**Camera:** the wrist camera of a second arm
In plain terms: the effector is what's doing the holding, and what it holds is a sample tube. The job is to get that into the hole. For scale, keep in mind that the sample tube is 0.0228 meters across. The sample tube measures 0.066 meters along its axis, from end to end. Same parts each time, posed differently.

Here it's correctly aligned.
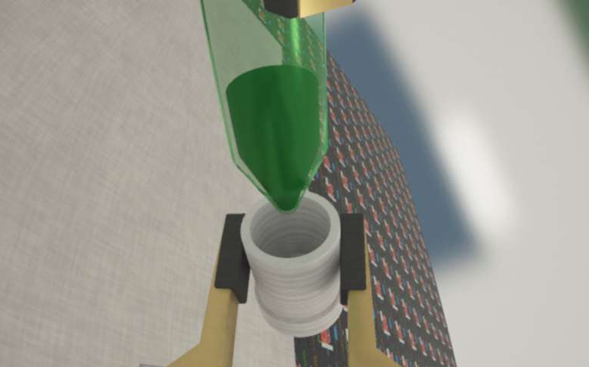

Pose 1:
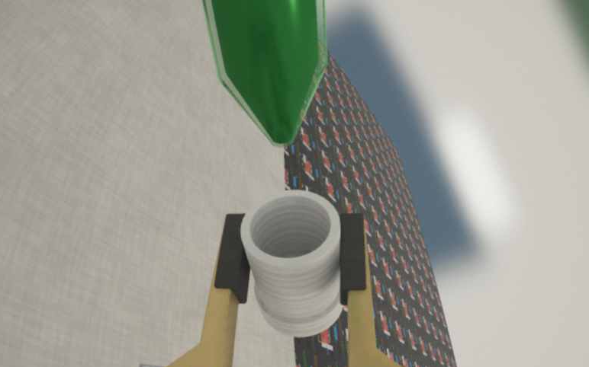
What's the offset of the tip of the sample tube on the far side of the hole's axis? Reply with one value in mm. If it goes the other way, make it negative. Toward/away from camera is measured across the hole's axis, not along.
2.7

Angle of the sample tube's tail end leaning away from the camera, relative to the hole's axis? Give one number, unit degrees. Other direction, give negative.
-2

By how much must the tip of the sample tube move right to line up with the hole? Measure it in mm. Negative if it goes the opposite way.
-0.9
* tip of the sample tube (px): (282, 139)
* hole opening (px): (289, 224)
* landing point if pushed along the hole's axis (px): (292, 217)

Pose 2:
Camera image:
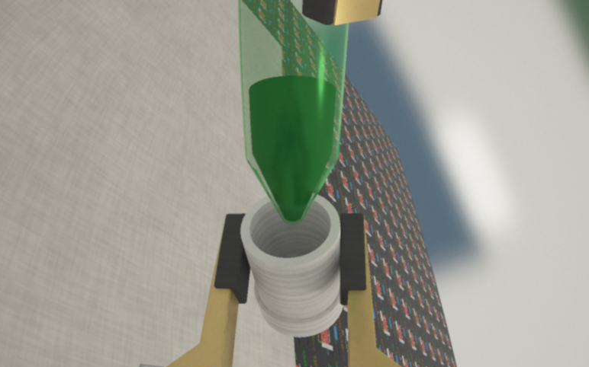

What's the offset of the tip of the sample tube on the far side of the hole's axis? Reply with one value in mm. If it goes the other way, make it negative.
-1.8

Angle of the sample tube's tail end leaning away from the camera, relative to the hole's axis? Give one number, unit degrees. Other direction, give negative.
9

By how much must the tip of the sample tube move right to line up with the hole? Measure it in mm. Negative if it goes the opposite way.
-1.0
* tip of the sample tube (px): (292, 218)
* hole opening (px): (289, 224)
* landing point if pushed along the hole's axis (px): (294, 229)

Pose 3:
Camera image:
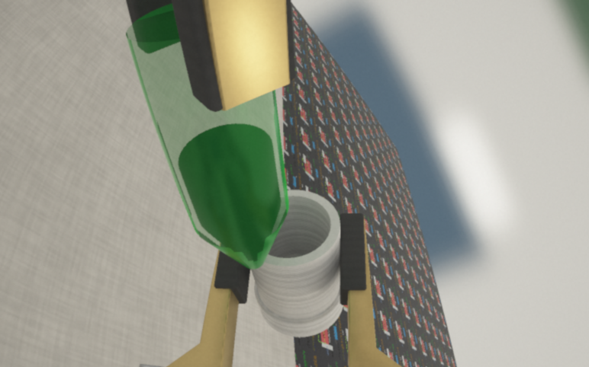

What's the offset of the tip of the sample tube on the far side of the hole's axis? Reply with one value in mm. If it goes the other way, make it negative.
-9.9

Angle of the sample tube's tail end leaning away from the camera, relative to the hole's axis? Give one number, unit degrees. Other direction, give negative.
0

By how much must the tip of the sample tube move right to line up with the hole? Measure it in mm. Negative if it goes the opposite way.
11.7
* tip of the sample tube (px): (254, 260)
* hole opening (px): (289, 224)
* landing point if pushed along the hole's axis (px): (254, 260)

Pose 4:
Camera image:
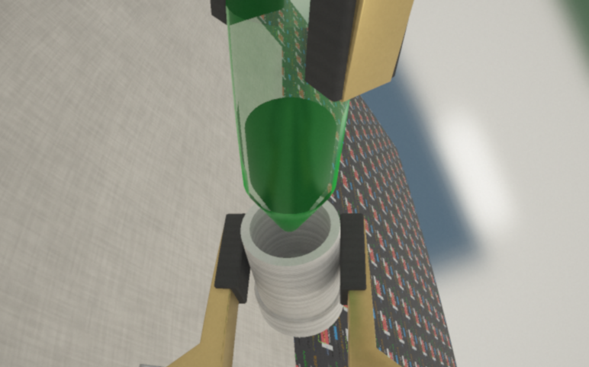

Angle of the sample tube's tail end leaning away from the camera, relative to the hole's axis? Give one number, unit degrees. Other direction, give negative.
-8

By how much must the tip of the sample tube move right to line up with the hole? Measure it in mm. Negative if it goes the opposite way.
0.1
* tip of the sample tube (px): (289, 223)
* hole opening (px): (289, 224)
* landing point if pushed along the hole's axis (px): (289, 224)

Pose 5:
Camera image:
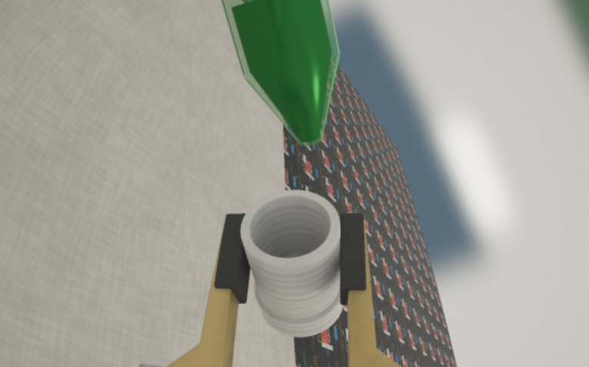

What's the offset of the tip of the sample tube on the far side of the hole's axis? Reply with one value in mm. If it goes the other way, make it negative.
5.5

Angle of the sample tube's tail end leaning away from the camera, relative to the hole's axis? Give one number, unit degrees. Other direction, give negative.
14

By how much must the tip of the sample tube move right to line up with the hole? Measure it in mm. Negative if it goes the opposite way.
-7.8
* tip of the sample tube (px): (310, 140)
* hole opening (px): (289, 224)
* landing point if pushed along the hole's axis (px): (315, 208)

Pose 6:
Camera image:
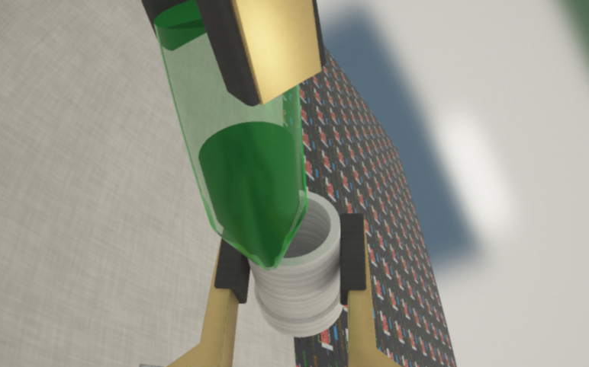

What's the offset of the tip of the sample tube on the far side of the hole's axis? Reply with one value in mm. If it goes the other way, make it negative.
-11.7

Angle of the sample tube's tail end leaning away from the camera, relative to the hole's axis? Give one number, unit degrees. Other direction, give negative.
2

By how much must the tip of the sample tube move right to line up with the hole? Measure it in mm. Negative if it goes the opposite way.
7.5
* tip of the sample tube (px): (269, 262)
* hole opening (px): (289, 224)
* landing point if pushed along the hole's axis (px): (269, 262)

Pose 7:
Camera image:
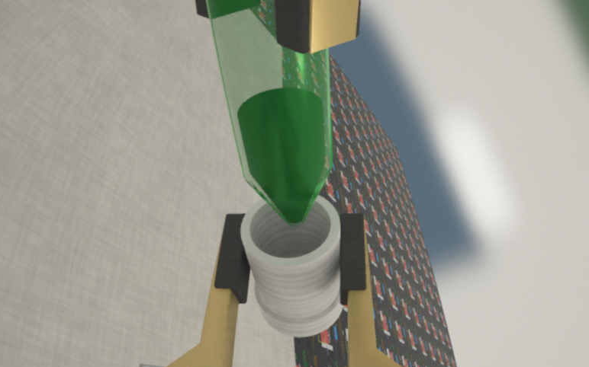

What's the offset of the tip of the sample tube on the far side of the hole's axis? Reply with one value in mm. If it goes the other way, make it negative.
1.7

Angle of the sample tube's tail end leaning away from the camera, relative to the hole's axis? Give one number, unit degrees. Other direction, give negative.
1

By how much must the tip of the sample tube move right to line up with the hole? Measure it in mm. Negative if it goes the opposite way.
-1.8
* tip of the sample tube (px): (295, 219)
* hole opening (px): (289, 224)
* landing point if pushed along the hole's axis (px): (295, 219)
